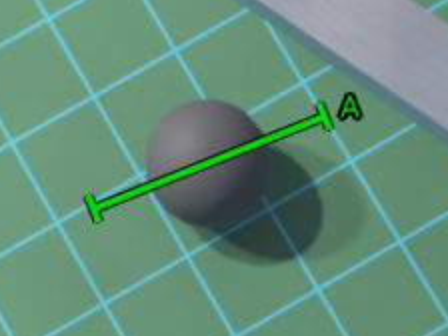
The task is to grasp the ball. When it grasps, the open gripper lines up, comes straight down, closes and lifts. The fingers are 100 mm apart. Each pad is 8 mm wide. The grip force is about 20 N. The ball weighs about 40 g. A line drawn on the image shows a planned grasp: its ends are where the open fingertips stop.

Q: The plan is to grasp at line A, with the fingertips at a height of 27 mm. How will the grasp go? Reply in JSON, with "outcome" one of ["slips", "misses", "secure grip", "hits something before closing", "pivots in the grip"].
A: {"outcome": "secure grip"}
